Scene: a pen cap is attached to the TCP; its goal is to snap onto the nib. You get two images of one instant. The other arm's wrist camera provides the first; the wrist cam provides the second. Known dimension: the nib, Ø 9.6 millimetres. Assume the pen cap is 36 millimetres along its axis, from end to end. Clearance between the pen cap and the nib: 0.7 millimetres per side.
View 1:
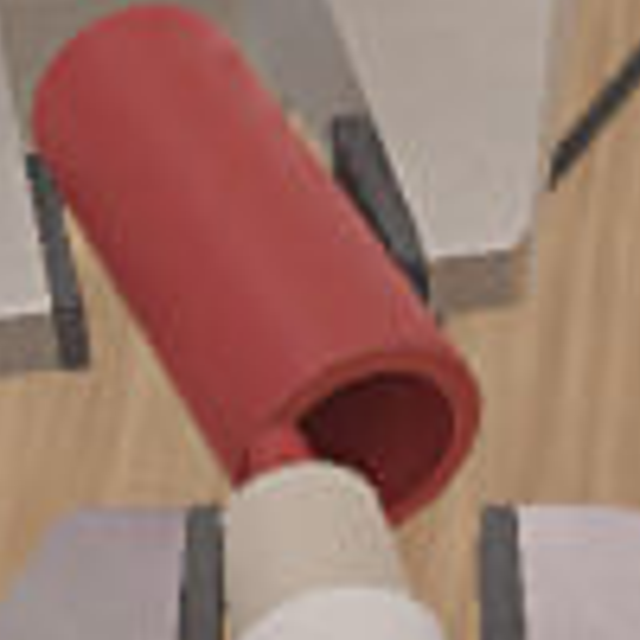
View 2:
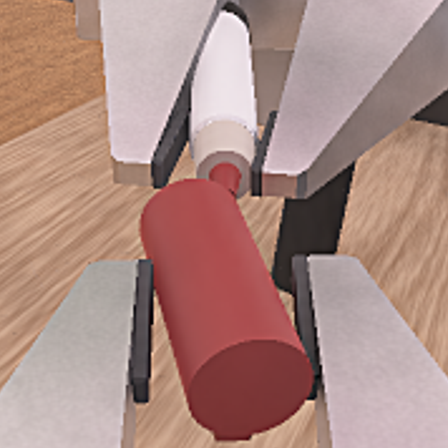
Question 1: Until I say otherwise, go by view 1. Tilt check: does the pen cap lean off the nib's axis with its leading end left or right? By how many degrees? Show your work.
Leading end at (365, 450)
30 mm back along its center line: (171, 156)
If it were straight, that would be at (266, 129)
The difference has a component of 99.1 px left
At about 15.74 px/mm, that's 99.1 / 15.74 = 6.3 mm
Its back end leans asin(6.3 / 30) = 12° that way, so its leading end points right
Final answer: Right, 12°
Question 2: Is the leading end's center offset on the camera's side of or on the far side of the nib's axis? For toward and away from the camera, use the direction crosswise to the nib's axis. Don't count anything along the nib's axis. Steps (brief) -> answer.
View 1: leading end at (365, 450), nib at (276, 445)
View 2: leading end at (189, 222), nib at (225, 197)
Let g be the gap along the axis, d the offset away from view 1's camera, and s the offset to the right in view 1
s ≈ 4.6 mm
In view 1 it looks -1.6 mm out along the axis: 0.7 g - 0.71 d + 0.02 s = -1.6
In view 2 it looks 3.4 mm out along the axis: 0.5 g + 0.85 d - 0.17 s = 3.4
Solving: g = 1.6 mm, d = 4.0 mm
Final answer: Far side
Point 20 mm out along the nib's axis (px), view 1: (214, 215)
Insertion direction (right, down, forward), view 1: [0.20, 0.73, -0.65]
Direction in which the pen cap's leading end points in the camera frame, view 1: [0.41, 0.67, -0.62]
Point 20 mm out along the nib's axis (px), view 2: (227, 277)
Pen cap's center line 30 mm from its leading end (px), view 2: (238, 356)
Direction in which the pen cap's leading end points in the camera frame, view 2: [-0.21, -0.60, 0.77]
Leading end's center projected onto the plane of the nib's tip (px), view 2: (189, 216)
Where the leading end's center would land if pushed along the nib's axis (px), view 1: (371, 471)
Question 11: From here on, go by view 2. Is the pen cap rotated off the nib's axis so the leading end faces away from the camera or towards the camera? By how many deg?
Towards, 1°
